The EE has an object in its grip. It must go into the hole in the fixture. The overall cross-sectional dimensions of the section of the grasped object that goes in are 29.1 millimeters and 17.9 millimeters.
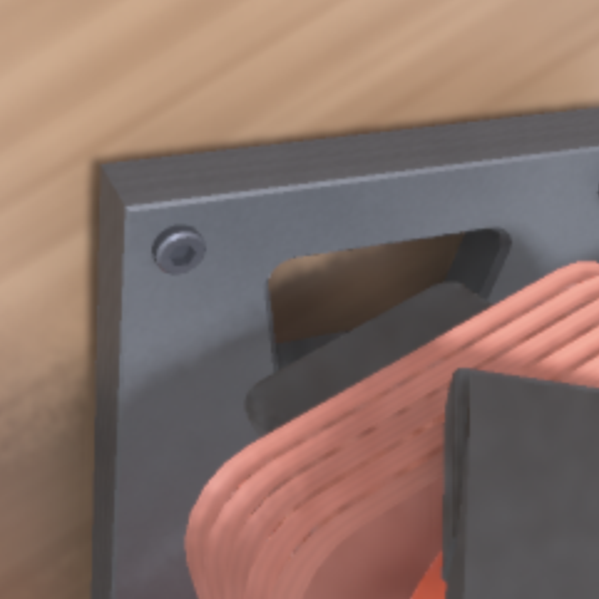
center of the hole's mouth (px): (384, 311)
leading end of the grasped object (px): (361, 392)
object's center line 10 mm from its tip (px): (416, 434)
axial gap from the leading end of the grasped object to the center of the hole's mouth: 13.1 mm
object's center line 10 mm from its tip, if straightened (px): (400, 453)
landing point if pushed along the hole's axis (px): (313, 318)
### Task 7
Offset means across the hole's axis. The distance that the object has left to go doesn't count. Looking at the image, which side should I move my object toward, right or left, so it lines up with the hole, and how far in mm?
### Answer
Right, 7.4 mm
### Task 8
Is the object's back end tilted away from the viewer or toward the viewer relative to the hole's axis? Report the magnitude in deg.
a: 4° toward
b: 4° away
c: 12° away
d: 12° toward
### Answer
a
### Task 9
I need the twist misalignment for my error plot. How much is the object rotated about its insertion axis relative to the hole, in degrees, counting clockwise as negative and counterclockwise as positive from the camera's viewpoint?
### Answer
13°
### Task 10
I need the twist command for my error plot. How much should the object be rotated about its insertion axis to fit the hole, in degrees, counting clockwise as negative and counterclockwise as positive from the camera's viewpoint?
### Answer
-13°
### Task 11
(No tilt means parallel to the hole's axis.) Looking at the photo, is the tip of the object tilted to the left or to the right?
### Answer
To the left.
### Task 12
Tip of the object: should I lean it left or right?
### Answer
Right.
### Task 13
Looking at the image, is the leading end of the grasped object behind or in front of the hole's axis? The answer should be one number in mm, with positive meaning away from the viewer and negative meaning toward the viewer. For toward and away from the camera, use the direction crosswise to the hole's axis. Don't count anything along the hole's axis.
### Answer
-5.8
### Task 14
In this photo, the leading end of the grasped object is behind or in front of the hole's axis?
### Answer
in front
